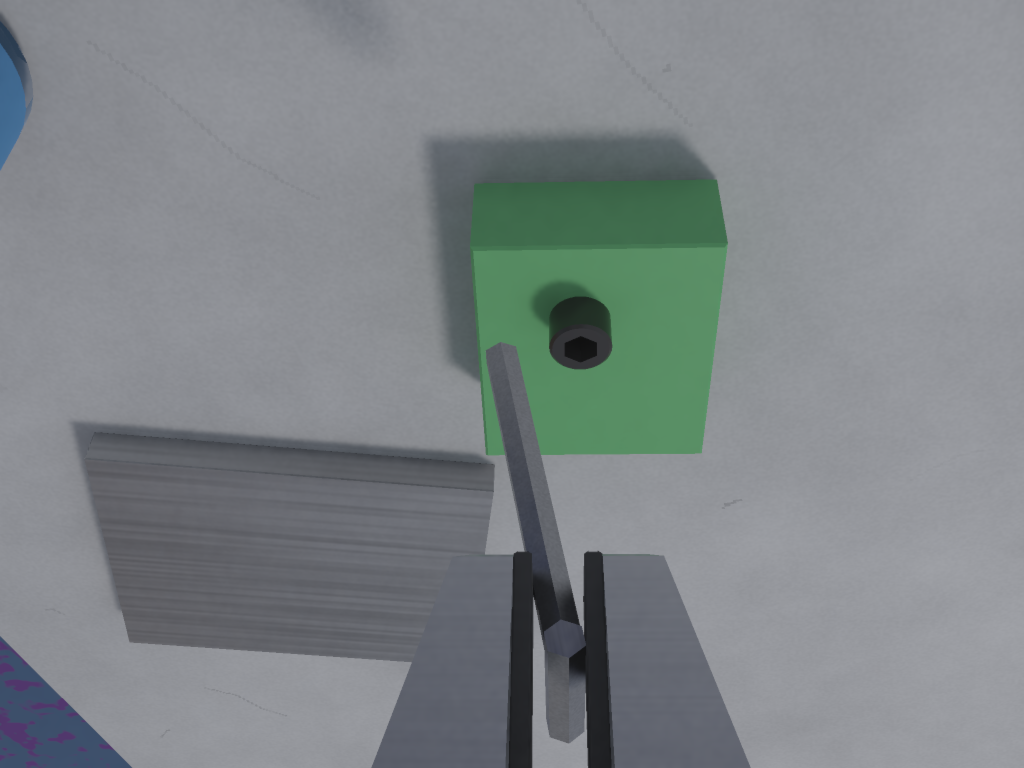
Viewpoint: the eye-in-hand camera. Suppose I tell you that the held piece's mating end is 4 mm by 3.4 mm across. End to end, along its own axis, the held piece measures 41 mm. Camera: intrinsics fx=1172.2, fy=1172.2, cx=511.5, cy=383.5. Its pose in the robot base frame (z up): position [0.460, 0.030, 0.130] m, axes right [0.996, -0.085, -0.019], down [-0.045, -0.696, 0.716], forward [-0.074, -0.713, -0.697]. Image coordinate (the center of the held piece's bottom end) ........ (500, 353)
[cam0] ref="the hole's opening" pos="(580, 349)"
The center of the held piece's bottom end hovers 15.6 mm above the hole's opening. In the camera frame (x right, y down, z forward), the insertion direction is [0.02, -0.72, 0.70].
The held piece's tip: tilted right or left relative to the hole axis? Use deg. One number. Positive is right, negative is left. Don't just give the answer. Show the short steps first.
Tip at (500, 353)
30 mm back along its center line: (547, 570)
If it were straight, that would be at (492, 574)
The difference has a component of 54.8 px right
At about 10.56 px/mm, that's 54.8 / 10.56 = 5.2 mm
Its back end leans asin(5.2 / 30) = 10° that way, so its tip points left
So: -10
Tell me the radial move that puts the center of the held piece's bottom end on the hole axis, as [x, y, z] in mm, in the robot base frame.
[8.7, -15.1, 0.0]
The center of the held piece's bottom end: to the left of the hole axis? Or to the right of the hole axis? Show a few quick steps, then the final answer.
Tip at (500, 353), hole at (580, 349)
Gap along the axis ≈ 15.6 mm
Pushed straight in, it lands at (504, 264)
Its miss has a component of 76.5 px left
Scale that way ≈ 7.94 px/mm
Offset = 76.5 / 7.94 = 9.6 mm
So: Left
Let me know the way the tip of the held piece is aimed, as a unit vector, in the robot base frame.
[-0.17, 0.01, -0.98]
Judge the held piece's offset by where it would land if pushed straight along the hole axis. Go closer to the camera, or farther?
Farther.
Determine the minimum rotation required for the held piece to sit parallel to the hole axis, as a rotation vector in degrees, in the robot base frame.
[0, -10, 0]
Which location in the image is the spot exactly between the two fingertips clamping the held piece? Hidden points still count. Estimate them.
(558, 574)
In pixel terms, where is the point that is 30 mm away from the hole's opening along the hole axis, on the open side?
(586, 535)
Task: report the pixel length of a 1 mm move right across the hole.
7.7
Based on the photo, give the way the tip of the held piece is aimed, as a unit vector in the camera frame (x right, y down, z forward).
[-0.15, -0.70, 0.69]
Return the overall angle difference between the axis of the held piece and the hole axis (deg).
10°
